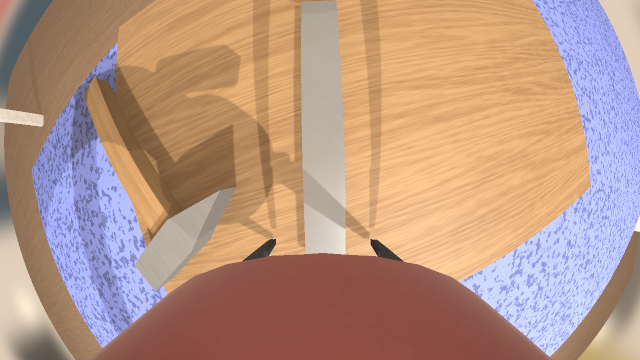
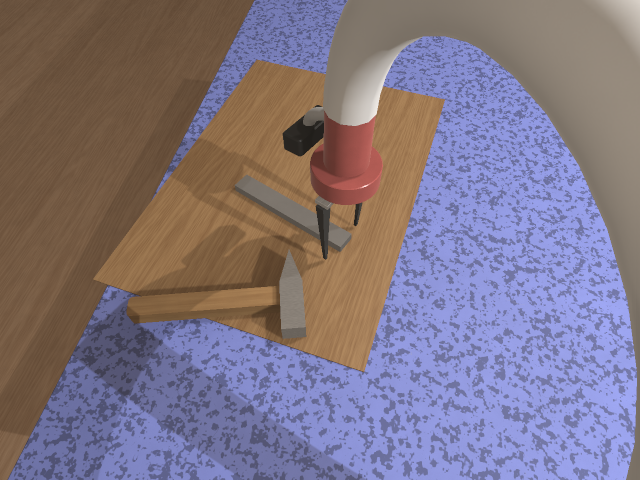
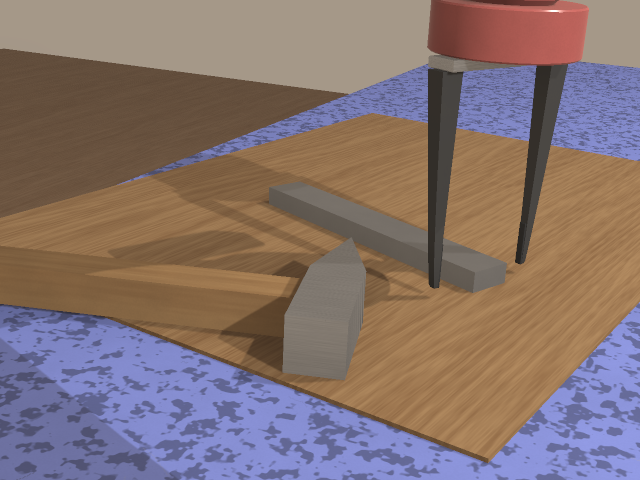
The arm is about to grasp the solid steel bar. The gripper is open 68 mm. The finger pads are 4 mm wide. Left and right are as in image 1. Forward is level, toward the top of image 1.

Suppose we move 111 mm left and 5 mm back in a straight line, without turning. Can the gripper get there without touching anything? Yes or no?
No
